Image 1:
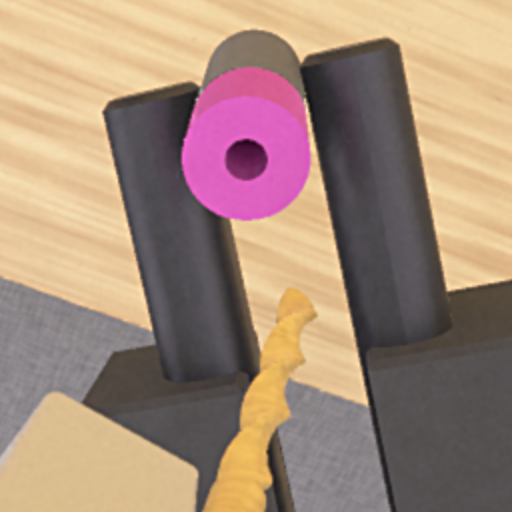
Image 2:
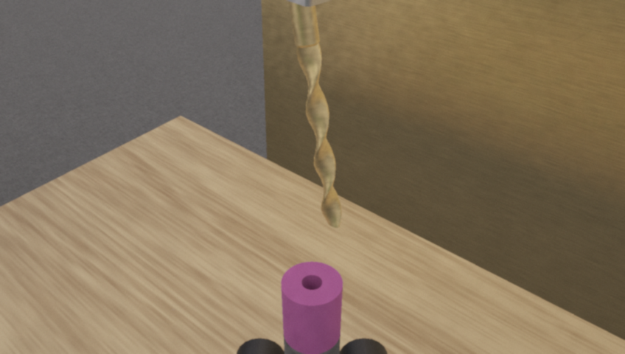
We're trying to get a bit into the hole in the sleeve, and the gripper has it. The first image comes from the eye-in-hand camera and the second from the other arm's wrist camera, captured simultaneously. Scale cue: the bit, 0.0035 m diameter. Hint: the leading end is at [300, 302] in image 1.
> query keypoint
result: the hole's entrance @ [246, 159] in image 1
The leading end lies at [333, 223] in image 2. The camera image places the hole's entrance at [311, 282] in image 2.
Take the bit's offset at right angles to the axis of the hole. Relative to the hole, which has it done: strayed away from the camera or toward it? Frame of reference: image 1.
away

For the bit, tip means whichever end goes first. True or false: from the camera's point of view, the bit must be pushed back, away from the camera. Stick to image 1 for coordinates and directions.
False

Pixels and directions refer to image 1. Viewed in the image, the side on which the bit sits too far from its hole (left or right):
Right

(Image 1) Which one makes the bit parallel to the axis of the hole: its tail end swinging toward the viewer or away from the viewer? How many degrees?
Toward, 0.1 degrees

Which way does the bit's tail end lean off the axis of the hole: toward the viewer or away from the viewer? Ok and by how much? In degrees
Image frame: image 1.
Away, 0.1 degrees
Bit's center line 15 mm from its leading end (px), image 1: [275, 382]
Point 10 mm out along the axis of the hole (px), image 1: [243, 189]
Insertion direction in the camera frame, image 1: [0.11, -0.33, 0.94]
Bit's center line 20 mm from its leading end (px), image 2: [317, 113]
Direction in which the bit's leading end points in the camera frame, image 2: [0.14, 0.87, 0.47]
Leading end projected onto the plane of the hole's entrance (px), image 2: [330, 309]
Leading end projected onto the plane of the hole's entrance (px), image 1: [296, 222]
